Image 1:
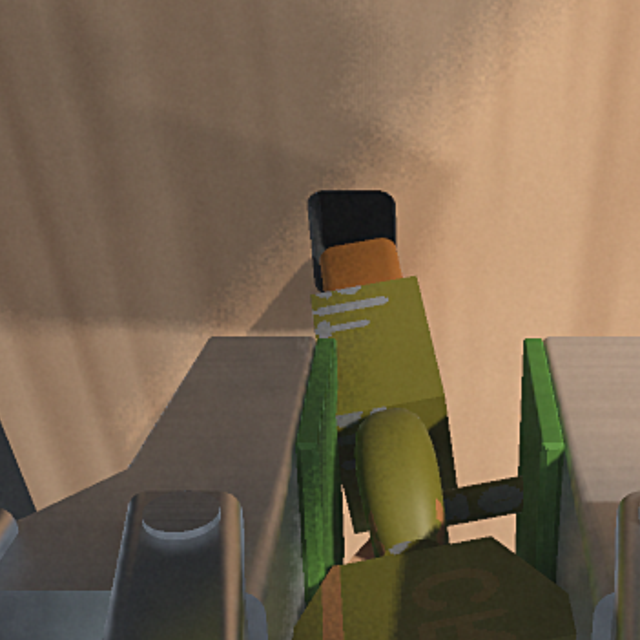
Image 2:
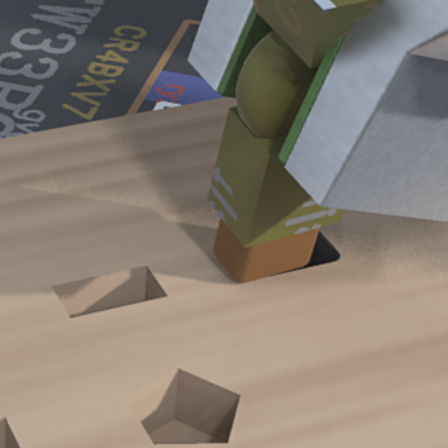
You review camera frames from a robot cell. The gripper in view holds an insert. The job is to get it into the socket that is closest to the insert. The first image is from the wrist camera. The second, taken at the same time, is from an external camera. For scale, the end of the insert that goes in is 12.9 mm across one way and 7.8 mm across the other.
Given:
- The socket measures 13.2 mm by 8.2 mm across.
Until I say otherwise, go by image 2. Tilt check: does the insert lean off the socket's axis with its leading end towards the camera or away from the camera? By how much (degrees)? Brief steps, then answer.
Leading end at (260,257)
30 mm back along its center line: (306,93)
If it were straight, that would be at (280,75)
The difference has a component of 12.1 px towards the camera
At about 3.76 px/mm, that's 12.1 / 3.76 = 3.2 mm
Its back end leans asin(3.2 / 30) = 6° that way, so its leading end points away from the camera
So: 6° away

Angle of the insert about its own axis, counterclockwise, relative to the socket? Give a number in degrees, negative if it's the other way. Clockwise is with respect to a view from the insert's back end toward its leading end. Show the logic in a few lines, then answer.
Across its leading end, its midline runs from (223,267) to (295,247)
Matched to the socket, that would run from (221,264) to (297,250)
So it's rolled about 6° counterclockwise
So: 6

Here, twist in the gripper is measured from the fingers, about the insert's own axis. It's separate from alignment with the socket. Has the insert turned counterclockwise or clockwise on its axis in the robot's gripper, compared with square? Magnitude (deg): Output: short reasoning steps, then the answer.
Across its leading end, its midline runs from (223,267) to (295,247)
Square in the fingers, that would run from (221,264) to (297,250)
So it's rolled about 6° counterclockwise
So: 6° counterclockwise

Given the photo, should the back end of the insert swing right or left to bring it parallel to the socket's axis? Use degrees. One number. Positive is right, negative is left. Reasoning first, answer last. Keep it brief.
Leading end at (260,257)
30 mm back along its center line: (306,93)
If it were straight, that would be at (280,75)
The difference has a component of 28.0 px right
At about 7.74 px/mm, that's 28.0 / 7.74 = 3.6 mm
Its back end leans asin(3.6 / 30) = 7° that way, so its leading end points left
So: -7

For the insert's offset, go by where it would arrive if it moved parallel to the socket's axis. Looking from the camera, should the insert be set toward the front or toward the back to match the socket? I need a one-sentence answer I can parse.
It should be set toward the back.

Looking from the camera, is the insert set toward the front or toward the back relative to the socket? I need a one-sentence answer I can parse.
It is set toward the front.
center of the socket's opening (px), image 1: (353,245)
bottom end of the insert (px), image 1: (364,289)
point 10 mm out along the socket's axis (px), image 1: (349,312)
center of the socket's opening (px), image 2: (288,251)
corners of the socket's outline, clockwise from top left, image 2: (234,244), (315,227), (342,258), (260,277)
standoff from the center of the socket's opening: 0.9 mm
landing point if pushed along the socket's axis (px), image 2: (259,262)
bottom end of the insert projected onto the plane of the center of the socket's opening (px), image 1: (364,283)

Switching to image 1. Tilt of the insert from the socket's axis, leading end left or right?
left

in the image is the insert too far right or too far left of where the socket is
too far right

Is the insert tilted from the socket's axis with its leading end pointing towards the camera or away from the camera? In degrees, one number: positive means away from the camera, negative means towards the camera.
4
